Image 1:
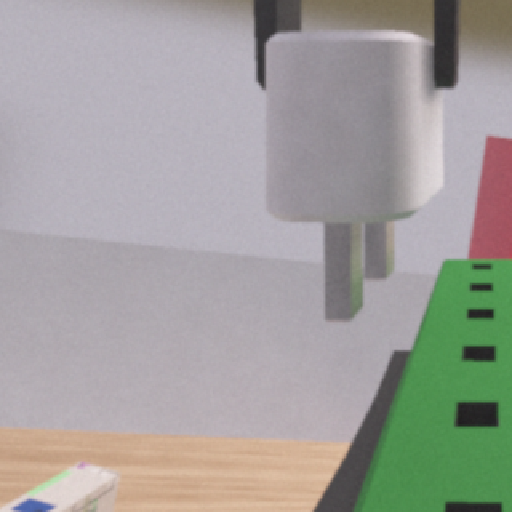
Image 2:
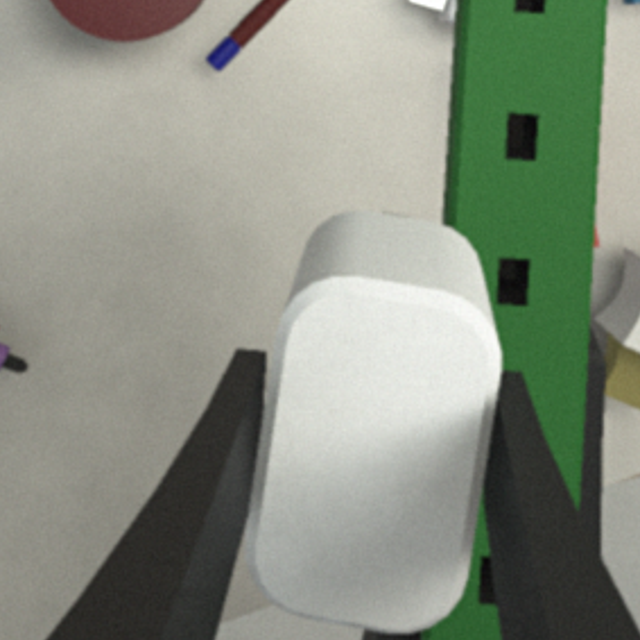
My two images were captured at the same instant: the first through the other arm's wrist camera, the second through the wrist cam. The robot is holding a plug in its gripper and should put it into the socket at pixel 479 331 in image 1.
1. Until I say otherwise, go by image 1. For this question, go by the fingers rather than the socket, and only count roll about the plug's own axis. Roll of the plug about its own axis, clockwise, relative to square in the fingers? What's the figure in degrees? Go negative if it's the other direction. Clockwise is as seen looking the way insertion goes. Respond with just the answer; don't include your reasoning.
+5
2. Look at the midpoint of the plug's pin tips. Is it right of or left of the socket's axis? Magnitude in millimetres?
Left, 19 mm
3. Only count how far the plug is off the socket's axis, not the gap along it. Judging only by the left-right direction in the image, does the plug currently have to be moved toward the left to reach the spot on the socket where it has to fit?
No
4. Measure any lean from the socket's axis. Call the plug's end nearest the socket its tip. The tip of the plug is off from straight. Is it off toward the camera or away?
away
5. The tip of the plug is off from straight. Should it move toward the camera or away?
toward
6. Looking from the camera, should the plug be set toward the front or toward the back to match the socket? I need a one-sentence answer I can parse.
It should be set toward the front.
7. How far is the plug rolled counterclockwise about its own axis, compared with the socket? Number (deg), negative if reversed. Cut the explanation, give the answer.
-5
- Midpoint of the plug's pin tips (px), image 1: (363, 294)
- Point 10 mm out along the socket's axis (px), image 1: (480, 265)
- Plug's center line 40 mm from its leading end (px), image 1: (362, 53)
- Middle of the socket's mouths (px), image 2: (508, 356)
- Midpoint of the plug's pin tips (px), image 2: (381, 308)
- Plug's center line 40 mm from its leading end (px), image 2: (372, 450)
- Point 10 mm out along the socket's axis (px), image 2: (517, 382)
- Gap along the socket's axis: 4 mm
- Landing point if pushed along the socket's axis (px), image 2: (381, 300)
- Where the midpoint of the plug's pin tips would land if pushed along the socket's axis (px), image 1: (363, 319)
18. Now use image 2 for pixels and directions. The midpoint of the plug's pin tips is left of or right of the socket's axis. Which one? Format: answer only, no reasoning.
Left
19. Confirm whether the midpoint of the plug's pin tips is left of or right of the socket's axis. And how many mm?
Left, 17 mm
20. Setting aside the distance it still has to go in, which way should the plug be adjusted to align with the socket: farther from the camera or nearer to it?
Farther
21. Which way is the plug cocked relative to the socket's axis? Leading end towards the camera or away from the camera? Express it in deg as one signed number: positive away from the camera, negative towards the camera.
-4
